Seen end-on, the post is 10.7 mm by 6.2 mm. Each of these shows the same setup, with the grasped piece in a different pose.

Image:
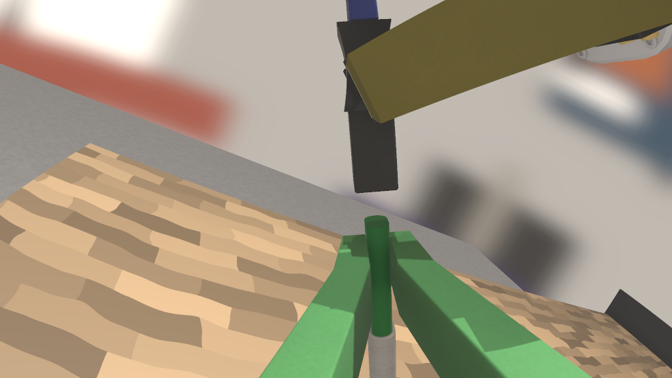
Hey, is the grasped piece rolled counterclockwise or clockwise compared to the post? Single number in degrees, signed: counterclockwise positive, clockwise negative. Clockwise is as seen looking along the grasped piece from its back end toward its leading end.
0
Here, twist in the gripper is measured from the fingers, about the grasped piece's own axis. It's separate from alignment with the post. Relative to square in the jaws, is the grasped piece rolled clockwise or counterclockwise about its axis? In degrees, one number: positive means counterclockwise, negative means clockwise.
0
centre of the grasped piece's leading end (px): x=374, y=185

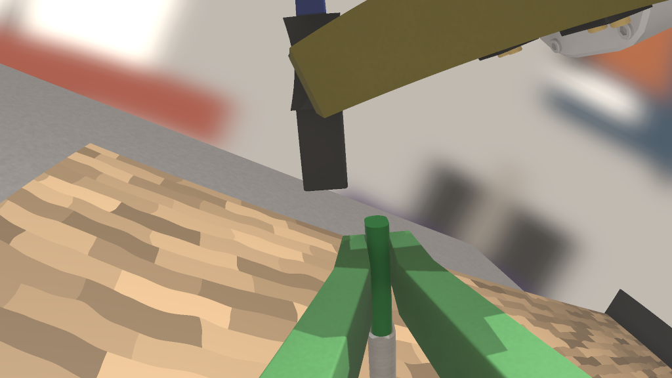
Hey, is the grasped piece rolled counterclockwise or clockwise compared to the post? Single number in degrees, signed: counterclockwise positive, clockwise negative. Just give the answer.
1
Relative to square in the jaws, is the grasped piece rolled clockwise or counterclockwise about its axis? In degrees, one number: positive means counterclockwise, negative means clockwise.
0
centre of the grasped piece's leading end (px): x=326, y=181
